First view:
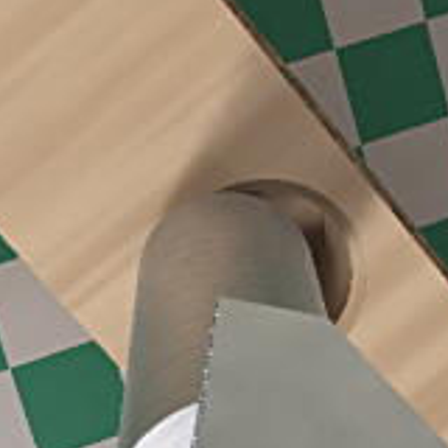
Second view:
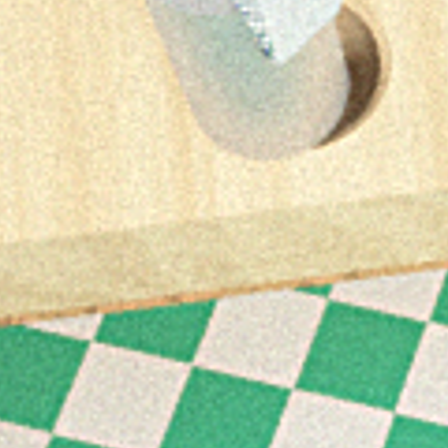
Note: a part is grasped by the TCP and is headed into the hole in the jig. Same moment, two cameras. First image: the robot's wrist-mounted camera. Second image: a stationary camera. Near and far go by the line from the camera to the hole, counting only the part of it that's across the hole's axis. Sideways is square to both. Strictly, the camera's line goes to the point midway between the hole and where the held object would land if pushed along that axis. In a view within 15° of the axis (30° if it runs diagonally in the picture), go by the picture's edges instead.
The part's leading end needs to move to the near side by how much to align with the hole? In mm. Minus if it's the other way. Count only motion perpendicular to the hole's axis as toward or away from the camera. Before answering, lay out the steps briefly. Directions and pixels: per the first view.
The first view: tip at (226, 276), hole at (265, 281)
The second view: tip at (268, 85), hole at (296, 63)
Let g be the gap along the axis, d the offset away from the first view's camera, and s the offset to the right in the first view
s ≈ -5.2 mm
In the first view it looks -3.1 mm out along the axis: 0.29 g + 0.96 d + 0.04 s = -3.1
In the second view it looks -2.4 mm out along the axis: 0.41 g - 0.4 d + 0.82 s = -2.4
Solving: g = 1.2 mm, d = -3.4 mm
Answer: -3.4

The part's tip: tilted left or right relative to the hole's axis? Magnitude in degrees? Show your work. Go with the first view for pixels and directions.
Tip at (226, 276)
10 mm back along its center line: (227, 298)
If it were straight, that would be at (232, 294)
The difference has a component of 6.1 px left
At about 6.95 px/mm, that's 6.1 / 6.95 = 0.9 mm
Its tail end leans asin(0.9 / 10) = 5° that way, so its tip points right
Answer: Right, 5°

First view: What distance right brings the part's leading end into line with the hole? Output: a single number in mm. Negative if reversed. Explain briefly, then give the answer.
Tip at (226, 276), hole at (265, 281)
Gap along the axis ≈ 1.4 mm
Pushed straight in, it lands at (225, 274)
Its miss has a component of 34.2 px left
Scale that way ≈ 6.57 px/mm
Offset = 34.2 / 6.57 = 5.2 mm
Answer: 5.2

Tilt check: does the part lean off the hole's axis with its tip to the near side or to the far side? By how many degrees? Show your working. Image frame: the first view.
Tip at (226, 276)
10 mm back along its center line: (227, 298)
If it were straight, that would be at (232, 294)
The difference has a component of 2.1 px to the far side
At about 6.65 px/mm, that's 2.1 / 6.65 = 0.3 mm
Its tail end leans asin(0.3 / 10) = 2° that way, so its tip points to the near side
Answer: Near side, 2°
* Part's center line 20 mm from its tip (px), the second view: (255, 47)
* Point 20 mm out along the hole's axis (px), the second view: (283, 14)
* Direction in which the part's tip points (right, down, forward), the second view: [-0.09, 0.31, 0.95]
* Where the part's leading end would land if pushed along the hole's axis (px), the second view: (269, 88)

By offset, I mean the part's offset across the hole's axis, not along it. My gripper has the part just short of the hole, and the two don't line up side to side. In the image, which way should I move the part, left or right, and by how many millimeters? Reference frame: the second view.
Right, 5.4 mm

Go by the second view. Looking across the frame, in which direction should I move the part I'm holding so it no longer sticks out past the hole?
To the right.
